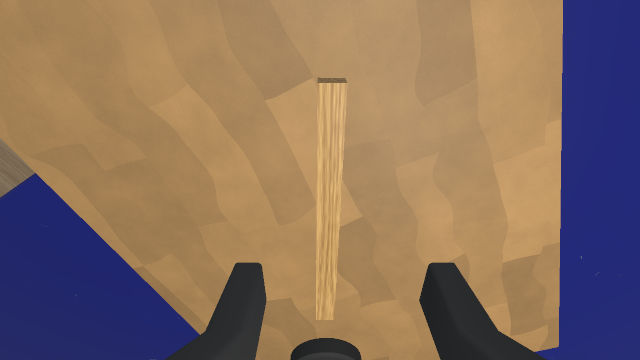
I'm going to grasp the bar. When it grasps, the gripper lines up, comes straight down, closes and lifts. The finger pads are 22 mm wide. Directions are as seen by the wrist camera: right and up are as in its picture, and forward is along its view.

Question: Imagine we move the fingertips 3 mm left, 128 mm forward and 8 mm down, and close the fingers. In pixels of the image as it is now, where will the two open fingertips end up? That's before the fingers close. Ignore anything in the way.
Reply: (290, 237) and (363, 237)

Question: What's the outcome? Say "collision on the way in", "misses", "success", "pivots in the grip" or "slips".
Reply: misses
